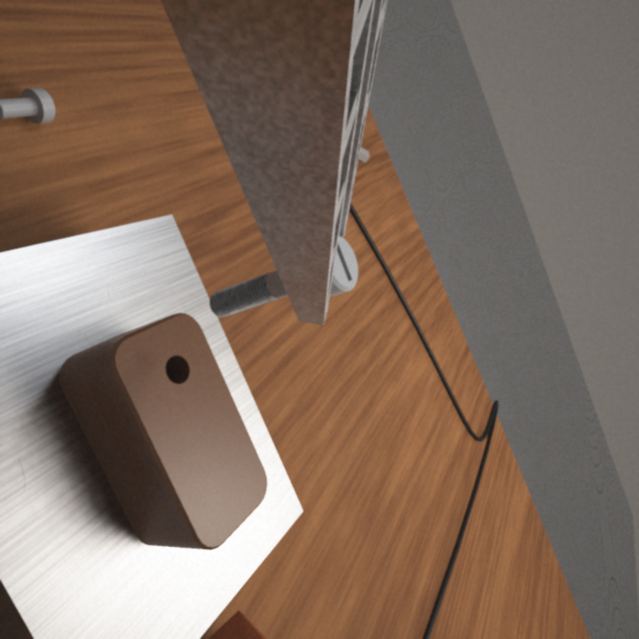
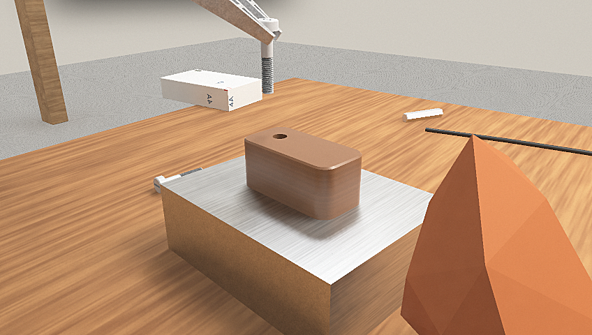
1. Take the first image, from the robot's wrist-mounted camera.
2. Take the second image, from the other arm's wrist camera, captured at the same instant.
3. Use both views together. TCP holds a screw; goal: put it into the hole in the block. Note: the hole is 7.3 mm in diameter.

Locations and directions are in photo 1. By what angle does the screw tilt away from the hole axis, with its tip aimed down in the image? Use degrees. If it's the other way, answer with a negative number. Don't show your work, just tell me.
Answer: 0
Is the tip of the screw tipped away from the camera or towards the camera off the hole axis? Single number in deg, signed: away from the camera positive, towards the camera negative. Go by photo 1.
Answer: 0
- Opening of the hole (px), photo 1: (177, 369)
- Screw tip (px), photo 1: (218, 304)
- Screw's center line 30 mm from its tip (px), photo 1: (321, 269)
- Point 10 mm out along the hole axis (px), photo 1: (203, 362)
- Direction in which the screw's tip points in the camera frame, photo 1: [-0.79, 0.22, 0.58]
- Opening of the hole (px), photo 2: (279, 136)
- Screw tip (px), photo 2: (267, 92)
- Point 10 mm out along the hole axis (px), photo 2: (279, 117)
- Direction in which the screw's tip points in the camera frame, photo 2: [0.00, 0.92, 0.40]
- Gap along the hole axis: 19.5 mm
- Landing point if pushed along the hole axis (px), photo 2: (268, 129)
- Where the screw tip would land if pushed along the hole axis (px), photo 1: (167, 323)
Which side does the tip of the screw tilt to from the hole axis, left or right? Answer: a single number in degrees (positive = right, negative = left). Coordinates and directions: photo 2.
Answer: 0
